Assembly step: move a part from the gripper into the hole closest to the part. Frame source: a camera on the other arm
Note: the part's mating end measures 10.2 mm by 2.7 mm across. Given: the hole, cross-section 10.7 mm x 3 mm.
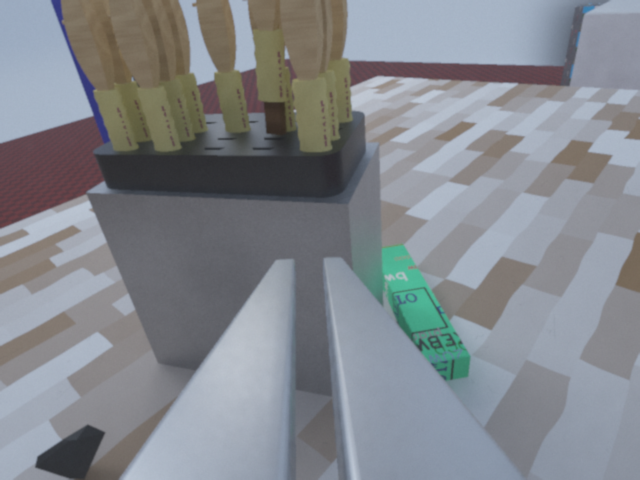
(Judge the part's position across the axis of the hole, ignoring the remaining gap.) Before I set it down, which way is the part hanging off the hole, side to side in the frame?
Right
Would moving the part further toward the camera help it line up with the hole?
Yes
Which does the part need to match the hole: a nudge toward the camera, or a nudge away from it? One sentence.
It needs a nudge toward the camera.
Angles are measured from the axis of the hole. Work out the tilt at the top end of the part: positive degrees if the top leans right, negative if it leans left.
+4.7°
